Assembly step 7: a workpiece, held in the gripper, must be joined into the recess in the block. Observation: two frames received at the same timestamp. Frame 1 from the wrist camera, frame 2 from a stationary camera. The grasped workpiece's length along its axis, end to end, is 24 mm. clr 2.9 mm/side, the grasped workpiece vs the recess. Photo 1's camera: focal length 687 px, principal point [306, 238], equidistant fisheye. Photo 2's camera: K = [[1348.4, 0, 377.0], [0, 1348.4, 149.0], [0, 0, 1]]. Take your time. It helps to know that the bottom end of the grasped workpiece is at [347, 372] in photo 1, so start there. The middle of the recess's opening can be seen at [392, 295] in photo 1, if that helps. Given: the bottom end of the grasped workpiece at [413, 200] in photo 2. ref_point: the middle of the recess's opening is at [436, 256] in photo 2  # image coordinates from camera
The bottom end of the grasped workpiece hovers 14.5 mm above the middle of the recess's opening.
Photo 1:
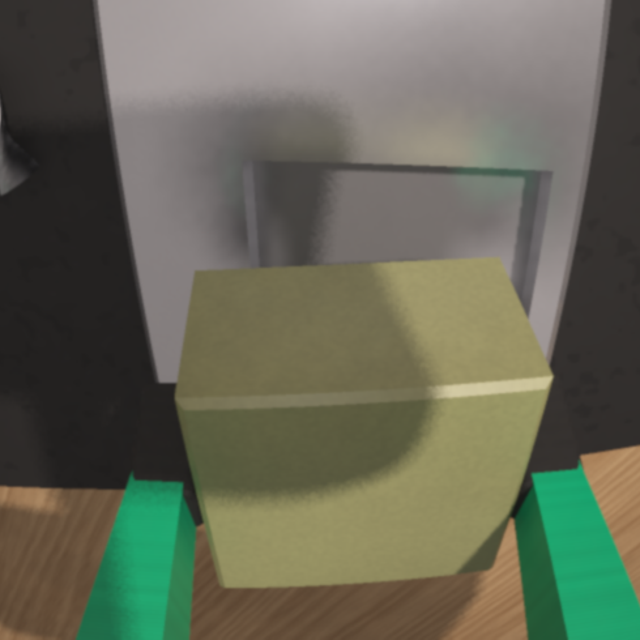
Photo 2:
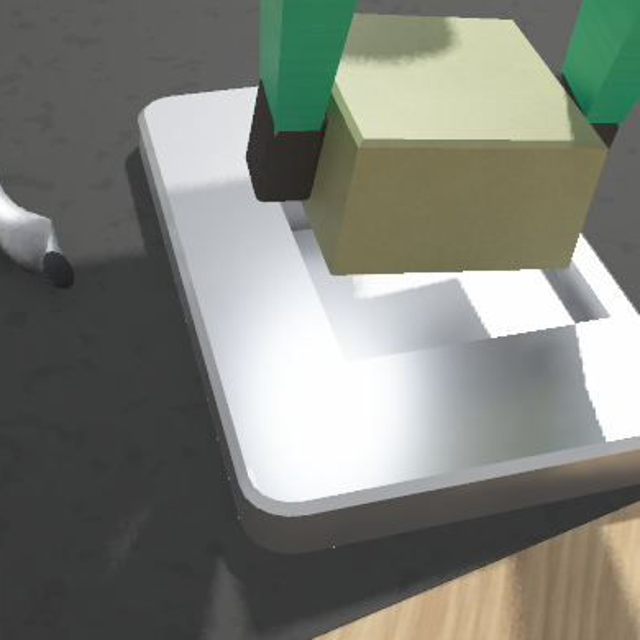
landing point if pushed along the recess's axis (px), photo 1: [353, 311]
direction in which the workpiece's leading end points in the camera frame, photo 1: [-0.04, -0.54, 0.84]
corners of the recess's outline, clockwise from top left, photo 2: [279, 202], [511, 170], [611, 317], [345, 362]
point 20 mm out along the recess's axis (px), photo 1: [390, 382]
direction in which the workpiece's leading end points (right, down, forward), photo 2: [-0.19, 0.83, 0.52]

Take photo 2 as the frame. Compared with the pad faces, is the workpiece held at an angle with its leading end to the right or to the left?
left

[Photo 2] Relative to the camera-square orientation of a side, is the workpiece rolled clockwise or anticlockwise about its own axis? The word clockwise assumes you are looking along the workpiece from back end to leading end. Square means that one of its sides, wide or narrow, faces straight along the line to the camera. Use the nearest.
anticlockwise
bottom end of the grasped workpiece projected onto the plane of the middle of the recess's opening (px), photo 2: [409, 273]

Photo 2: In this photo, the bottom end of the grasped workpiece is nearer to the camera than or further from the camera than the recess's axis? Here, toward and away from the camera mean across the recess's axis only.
nearer

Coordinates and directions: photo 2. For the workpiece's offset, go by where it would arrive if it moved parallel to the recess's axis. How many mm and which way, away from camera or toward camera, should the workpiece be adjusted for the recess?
5.2 mm away from the camera.
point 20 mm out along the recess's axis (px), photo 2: [444, 156]
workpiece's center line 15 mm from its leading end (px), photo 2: [433, 121]
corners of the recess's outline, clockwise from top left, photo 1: [242, 160], [553, 171], [511, 402], [260, 391]
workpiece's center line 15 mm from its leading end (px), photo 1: [357, 454]

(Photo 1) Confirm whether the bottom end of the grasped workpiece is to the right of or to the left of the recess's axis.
left

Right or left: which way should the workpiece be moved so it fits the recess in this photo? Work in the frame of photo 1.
right

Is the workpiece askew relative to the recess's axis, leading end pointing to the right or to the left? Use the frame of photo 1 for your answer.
left

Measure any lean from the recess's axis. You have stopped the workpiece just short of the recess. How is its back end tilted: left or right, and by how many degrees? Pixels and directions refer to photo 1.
Right, 9°
